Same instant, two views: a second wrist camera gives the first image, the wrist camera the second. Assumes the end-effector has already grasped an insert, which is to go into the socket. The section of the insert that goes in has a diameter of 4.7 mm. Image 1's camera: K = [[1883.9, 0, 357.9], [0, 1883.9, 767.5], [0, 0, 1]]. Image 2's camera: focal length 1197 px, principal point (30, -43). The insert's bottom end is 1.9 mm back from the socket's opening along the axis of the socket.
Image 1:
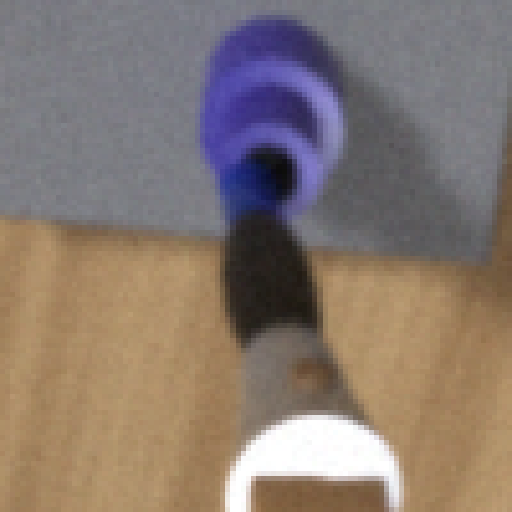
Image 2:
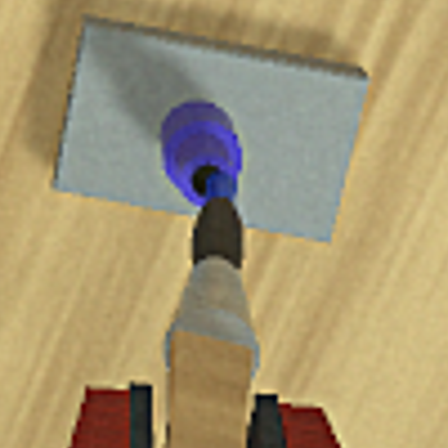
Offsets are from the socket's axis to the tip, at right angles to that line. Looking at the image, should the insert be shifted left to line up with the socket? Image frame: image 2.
Yes
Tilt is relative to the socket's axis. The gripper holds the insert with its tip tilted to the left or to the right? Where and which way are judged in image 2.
The tip is tilted to the right.
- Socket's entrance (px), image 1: (268, 175)
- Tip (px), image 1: (246, 186)
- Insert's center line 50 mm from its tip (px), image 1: (313, 483)
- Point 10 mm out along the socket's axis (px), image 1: (265, 223)
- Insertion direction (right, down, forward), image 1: [-0.02, -0.63, 0.77]
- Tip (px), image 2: (221, 185)
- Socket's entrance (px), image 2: (207, 181)
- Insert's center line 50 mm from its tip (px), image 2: (211, 345)
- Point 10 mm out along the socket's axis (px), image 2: (213, 205)
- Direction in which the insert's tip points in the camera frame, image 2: [0.18, -0.18, 0.97]
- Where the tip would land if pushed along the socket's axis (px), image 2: (219, 180)
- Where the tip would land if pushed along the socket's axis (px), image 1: (247, 177)
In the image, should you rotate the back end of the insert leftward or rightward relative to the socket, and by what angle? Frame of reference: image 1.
Leftward, 7°
